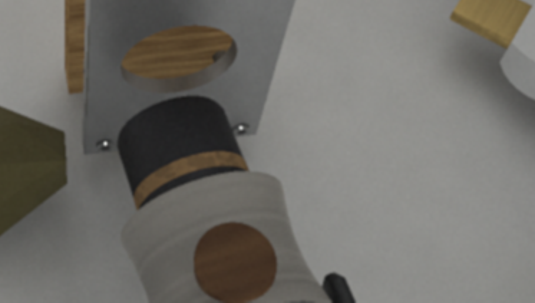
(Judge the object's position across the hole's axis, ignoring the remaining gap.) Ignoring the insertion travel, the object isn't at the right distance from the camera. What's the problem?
It's too far from the camera.
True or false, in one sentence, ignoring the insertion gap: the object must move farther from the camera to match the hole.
False, it must not move farther from the camera.
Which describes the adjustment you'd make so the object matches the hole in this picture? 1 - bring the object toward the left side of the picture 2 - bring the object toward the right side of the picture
2
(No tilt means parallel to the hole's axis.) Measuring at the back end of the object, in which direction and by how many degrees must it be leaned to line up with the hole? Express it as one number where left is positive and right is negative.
+6.6°
